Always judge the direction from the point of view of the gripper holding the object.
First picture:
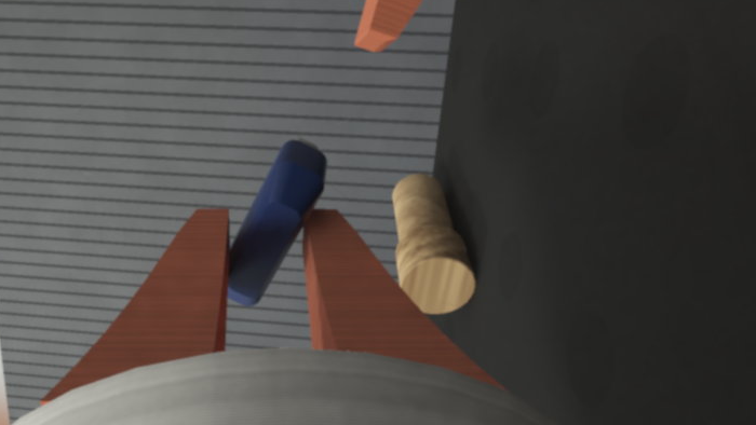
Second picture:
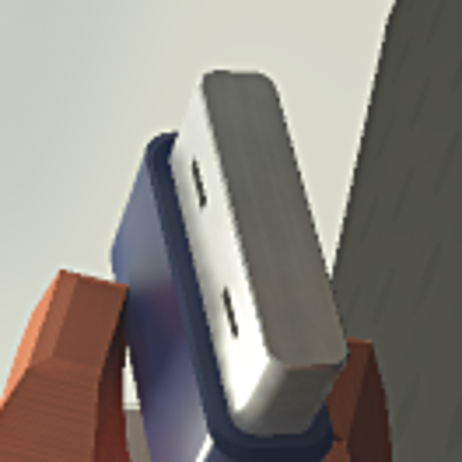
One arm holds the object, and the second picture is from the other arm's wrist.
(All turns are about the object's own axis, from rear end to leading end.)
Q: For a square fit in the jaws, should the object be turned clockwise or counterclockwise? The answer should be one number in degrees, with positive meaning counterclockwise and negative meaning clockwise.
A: +25
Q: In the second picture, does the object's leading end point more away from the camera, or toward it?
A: Toward
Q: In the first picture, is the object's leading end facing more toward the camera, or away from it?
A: Away
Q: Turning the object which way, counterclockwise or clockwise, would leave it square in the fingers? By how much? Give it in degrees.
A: Counterclockwise, 25 deg
